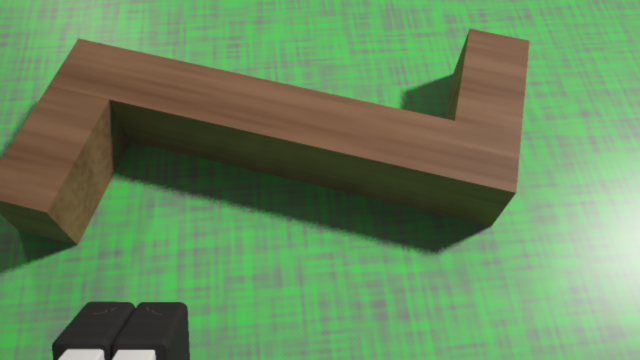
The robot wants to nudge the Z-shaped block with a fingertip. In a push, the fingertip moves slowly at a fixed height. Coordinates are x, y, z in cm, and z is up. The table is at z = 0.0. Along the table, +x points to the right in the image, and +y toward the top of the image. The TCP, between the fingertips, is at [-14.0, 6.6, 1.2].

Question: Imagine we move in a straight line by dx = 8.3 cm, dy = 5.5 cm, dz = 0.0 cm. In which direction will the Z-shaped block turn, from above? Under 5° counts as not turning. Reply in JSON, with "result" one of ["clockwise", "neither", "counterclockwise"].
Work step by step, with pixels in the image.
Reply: The push goes from [140, 355] to [522, 123].
In the image, it goes mostly right.
The center of mass is at [283, 131]. Projected to the push's height, it's at [282, 123].
The push's line passes below the center of mass.
Pushing right, below the center of mass, turns it counterclockwise.
Answer: {"result": "counterclockwise"}

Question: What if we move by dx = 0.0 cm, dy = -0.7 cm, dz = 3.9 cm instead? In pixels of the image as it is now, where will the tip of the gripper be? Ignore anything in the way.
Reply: [48, 346]

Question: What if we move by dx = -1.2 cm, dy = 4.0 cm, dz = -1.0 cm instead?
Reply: [129, 192]

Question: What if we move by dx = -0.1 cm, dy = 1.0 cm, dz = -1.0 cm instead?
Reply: [156, 318]
